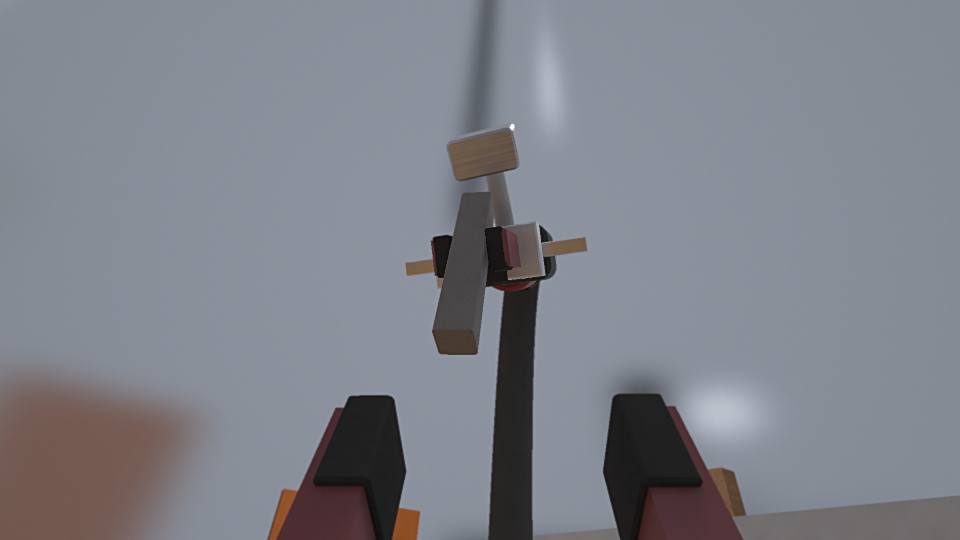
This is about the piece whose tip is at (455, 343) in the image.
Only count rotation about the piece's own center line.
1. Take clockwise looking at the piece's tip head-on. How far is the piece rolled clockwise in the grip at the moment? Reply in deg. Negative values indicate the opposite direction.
9

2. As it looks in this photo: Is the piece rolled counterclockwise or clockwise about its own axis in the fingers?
clockwise

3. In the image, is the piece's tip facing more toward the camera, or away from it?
toward

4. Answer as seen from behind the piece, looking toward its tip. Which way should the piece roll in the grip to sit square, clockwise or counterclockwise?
clockwise
